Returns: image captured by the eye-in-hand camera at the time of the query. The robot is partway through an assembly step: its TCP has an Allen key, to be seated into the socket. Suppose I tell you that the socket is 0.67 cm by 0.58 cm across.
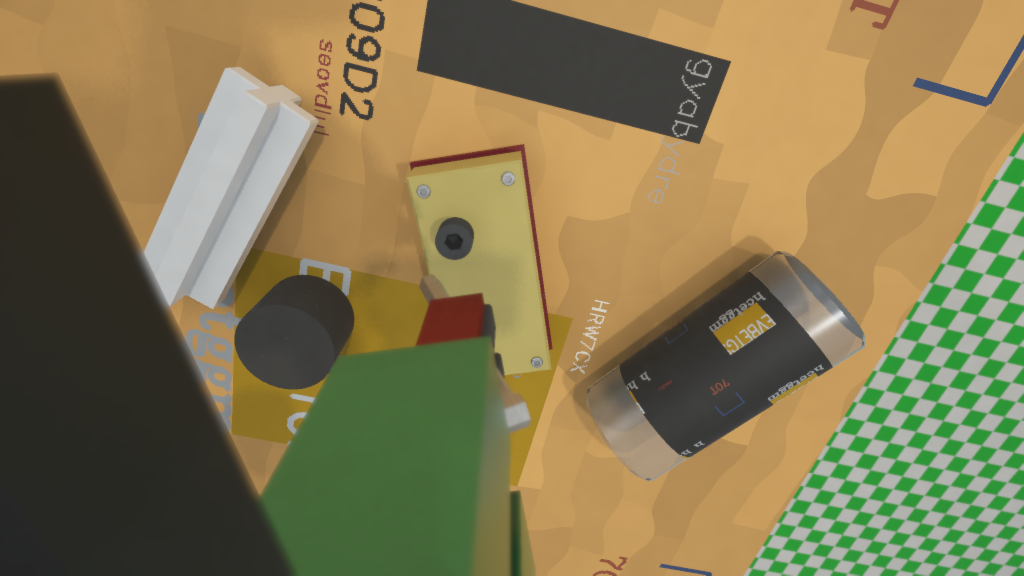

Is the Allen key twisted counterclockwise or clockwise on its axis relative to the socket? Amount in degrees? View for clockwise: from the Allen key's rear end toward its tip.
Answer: 0°

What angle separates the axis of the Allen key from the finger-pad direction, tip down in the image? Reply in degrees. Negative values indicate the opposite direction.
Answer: -1

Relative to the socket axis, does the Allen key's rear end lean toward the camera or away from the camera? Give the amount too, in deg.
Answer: toward, 9°

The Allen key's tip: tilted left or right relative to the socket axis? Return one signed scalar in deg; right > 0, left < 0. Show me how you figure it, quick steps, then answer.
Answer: Tip at (429, 283)
50 mm back along its center line: (477, 364)
If it were straight, that would be at (394, 381)
The difference has a component of 74.2 px right
At about 4.79 px/mm, that's 74.2 / 4.79 = 15.5 mm
Its rear end leans asin(15.5 / 50) = 18° that way, so its tip points left
Answer: -18

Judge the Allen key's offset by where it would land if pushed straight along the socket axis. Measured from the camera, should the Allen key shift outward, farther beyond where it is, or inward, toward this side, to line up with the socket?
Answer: Inward

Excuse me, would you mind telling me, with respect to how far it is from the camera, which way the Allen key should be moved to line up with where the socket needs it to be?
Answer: Nearer the camera

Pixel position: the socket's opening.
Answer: (453, 242)

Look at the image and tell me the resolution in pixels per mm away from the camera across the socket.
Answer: 2.7

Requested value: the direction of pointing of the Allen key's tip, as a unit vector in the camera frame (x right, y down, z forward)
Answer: [-0.34, -0.35, 0.87]

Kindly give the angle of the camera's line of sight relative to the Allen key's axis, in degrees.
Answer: 24°

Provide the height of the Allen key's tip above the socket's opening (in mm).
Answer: 34.1 mm

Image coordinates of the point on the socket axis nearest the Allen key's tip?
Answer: (441, 281)

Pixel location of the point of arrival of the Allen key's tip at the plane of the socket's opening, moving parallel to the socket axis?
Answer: (443, 244)
